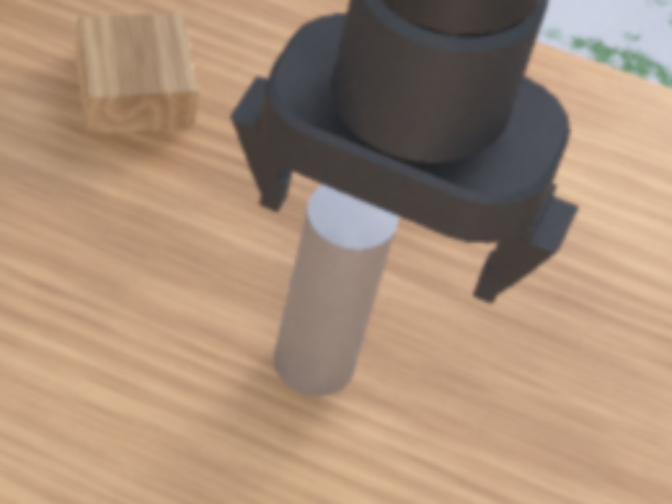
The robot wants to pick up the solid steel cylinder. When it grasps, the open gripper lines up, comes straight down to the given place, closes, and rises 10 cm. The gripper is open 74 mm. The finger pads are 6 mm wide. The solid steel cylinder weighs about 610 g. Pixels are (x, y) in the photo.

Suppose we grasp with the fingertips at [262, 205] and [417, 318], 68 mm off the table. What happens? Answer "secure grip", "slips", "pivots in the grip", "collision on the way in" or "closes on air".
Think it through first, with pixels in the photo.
Way in: clear.
The fingers overlap it by 26 mm from their tips.
Width at the pads: 32 mm
Once gripped, the pads press on it head-on.
Weight: about 610 g
Center of mass: [332, 291], 2 mm horizontally from the middle of where it's gripped
The pads can hold that.
Answer: secure grip
